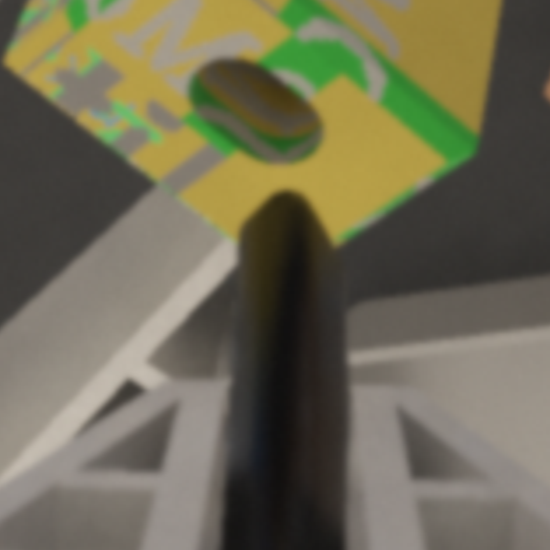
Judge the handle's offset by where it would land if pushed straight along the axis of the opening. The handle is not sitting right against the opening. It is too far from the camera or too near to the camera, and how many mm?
Too near to the camera, by 1.3 mm.
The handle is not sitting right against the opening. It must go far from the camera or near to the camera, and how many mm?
Far from the camera, by 1.3 mm.
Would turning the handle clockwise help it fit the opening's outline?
No.
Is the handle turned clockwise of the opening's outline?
Yes.
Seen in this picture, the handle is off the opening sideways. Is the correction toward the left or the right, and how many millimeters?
Toward the left, 4.3 mm
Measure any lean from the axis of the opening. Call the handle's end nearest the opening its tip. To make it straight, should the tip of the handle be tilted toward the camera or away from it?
The tip should be tilted 8° toward the camera.
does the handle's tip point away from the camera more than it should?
yes
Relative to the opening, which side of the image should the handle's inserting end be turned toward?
Right
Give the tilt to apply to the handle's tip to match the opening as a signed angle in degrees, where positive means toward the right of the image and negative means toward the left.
+7°
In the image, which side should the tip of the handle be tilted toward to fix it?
Right
